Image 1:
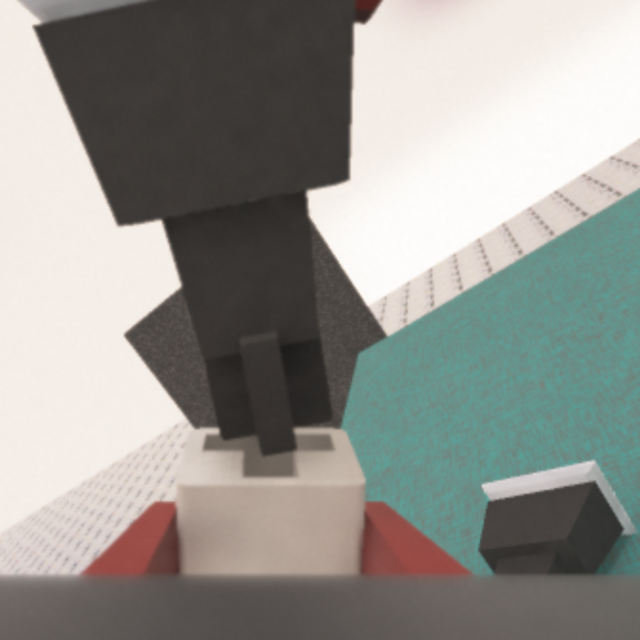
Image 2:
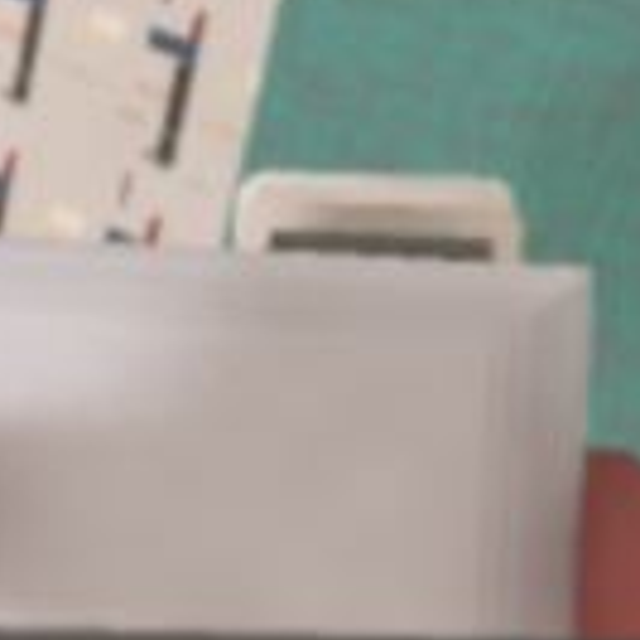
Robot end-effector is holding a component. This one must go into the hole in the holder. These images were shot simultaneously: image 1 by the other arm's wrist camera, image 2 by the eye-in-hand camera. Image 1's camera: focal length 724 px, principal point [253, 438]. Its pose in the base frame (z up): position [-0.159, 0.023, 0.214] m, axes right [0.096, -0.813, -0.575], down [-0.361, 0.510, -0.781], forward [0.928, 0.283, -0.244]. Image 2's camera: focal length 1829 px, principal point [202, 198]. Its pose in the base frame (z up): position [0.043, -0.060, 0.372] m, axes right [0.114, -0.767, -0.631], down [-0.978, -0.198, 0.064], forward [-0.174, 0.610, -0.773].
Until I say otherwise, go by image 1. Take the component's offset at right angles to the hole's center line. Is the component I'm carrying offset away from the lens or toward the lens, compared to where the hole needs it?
It's offset away from the lens.

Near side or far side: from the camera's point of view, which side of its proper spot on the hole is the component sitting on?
Far side

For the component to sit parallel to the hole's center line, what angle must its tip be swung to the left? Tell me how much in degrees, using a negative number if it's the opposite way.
+10.7

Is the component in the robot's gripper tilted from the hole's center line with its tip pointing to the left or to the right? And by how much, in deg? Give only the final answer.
right, 10.7°
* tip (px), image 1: [277, 436]
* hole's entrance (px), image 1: [269, 453]
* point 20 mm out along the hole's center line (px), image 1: [269, 362]
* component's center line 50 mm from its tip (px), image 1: [232, 197]
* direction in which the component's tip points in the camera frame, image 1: [0.19, 0.94, 0.29]
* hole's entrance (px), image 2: [376, 343]
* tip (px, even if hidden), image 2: [392, 330]
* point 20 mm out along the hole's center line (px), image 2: [380, 374]
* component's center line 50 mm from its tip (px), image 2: [317, 407]
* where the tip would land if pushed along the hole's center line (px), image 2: [391, 326]
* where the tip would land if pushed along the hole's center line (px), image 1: [277, 450]

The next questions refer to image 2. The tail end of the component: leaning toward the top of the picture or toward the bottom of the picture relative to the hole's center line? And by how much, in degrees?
up, 0.8°

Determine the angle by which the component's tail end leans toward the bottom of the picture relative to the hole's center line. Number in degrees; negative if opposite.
-0.8

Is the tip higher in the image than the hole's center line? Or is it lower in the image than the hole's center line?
higher

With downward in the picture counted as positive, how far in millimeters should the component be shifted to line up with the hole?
+2.3 mm
